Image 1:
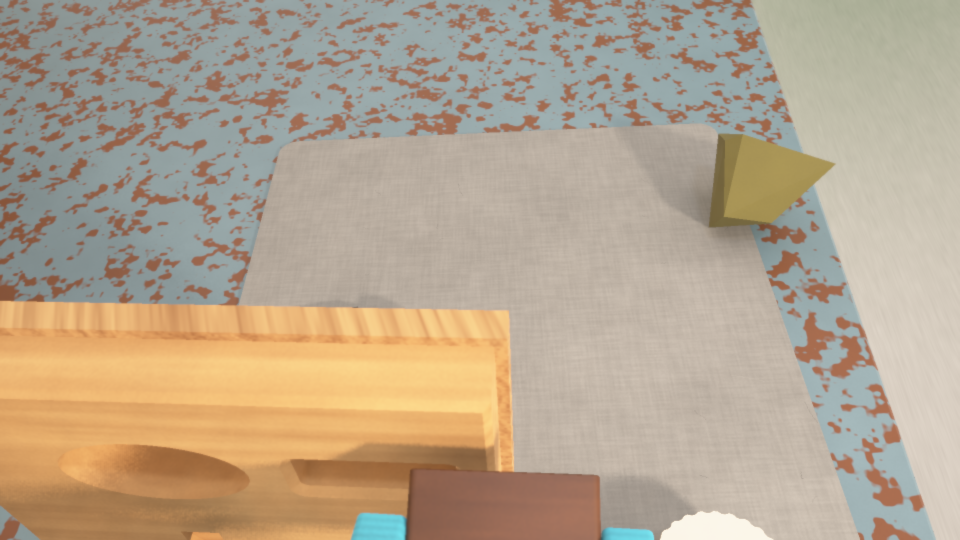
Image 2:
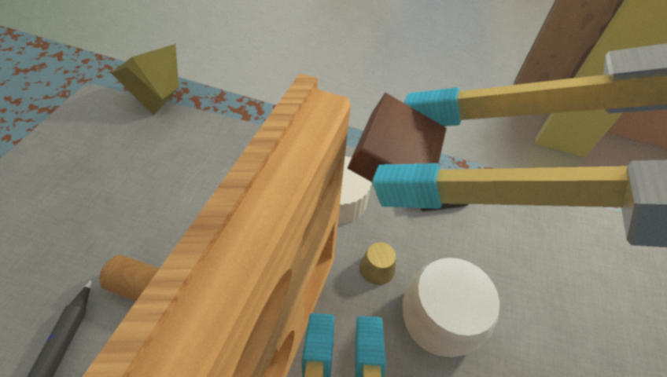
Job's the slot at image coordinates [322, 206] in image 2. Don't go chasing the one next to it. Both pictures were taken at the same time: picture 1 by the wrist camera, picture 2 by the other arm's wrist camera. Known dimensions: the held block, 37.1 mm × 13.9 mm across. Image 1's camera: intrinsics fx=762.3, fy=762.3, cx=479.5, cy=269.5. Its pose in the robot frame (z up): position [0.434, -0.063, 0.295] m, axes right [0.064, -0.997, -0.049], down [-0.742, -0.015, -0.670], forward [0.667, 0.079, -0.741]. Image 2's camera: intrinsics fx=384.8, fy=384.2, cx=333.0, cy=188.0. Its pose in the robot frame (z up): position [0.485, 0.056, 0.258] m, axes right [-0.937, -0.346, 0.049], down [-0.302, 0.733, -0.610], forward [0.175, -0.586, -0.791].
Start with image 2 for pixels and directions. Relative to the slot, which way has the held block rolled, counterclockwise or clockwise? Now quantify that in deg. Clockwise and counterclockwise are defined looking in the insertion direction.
Clockwise, 3°
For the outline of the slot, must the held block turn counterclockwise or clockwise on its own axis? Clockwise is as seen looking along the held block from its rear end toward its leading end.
Counterclockwise
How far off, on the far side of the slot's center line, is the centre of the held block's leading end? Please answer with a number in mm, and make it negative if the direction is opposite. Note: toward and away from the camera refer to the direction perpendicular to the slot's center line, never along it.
6
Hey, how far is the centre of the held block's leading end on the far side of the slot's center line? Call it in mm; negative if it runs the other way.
6
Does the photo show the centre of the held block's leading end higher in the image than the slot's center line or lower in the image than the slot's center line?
Higher
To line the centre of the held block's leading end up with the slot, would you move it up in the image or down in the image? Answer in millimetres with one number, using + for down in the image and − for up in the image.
35
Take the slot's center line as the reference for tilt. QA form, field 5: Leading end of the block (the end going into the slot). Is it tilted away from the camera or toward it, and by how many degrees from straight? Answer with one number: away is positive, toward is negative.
-15°
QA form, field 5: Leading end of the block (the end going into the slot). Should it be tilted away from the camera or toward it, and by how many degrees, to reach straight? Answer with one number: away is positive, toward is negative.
15°
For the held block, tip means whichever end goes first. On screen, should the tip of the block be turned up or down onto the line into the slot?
down
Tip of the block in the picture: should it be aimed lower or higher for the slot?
lower
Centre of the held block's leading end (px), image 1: (504, 476)
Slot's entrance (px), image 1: (374, 481)
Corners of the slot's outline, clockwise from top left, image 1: (285, 462), (454, 468), (459, 498), (300, 492)
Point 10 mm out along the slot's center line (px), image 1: (366, 523)
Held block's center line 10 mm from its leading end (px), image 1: (502, 528)
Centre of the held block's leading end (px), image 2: (366, 128)
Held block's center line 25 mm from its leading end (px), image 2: (420, 159)
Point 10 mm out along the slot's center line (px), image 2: (346, 214)
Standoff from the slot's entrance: 7 mm
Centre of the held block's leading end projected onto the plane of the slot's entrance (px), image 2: (351, 124)
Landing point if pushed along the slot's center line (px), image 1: (505, 447)
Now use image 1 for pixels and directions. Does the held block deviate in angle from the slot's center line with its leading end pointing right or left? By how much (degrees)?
Left, 3°
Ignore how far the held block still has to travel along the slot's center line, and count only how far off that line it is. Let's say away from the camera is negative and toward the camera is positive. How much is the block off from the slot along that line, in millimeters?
+22 mm
